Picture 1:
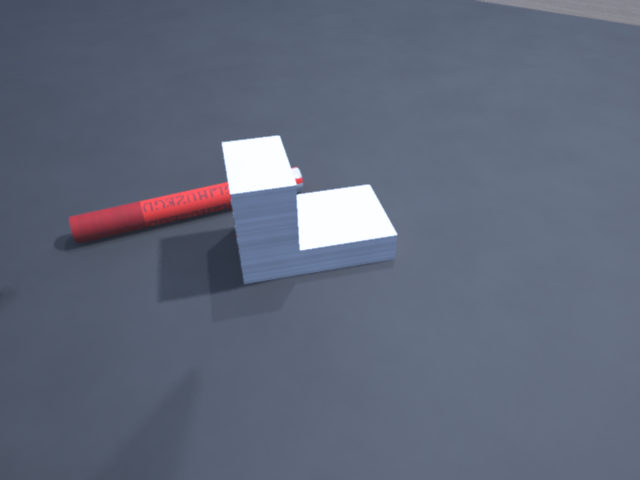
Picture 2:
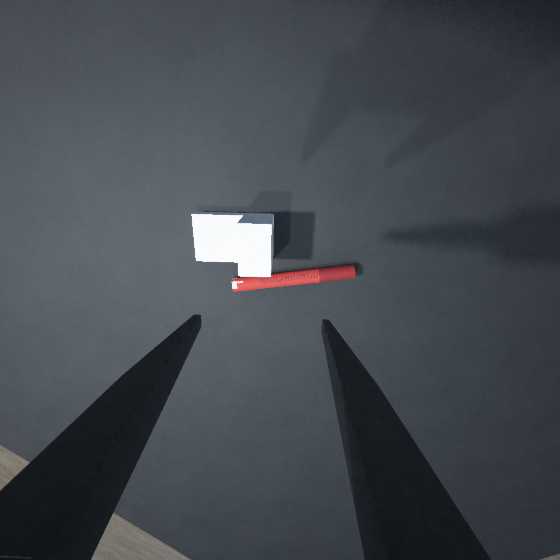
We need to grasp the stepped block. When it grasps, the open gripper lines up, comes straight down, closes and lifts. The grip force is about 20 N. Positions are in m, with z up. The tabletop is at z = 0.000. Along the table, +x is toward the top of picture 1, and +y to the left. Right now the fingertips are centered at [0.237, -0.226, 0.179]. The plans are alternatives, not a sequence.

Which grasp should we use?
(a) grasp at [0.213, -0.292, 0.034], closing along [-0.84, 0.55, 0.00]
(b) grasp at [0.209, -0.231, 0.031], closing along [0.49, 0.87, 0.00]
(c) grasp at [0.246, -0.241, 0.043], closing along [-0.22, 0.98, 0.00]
(c)

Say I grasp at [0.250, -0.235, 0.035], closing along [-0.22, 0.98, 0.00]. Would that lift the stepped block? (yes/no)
yes

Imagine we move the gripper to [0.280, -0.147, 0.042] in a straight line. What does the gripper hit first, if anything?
Nothing

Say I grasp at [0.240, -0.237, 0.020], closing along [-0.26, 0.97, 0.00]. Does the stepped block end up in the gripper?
Yes

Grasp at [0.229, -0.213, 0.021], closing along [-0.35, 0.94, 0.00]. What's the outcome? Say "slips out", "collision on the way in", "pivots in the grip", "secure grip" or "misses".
collision on the way in

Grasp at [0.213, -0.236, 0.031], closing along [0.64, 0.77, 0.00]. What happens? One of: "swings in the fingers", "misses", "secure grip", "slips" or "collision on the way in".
slips

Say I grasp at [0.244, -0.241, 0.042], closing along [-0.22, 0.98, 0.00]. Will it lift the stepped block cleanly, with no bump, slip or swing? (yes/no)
yes

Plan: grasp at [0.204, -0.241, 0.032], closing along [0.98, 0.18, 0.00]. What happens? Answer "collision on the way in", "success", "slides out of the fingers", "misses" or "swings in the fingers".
collision on the way in

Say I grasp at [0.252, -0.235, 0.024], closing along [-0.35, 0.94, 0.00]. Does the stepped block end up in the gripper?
Yes

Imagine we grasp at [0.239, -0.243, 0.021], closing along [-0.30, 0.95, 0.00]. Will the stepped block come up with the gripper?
Yes

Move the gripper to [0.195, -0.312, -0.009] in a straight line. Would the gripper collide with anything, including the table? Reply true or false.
true
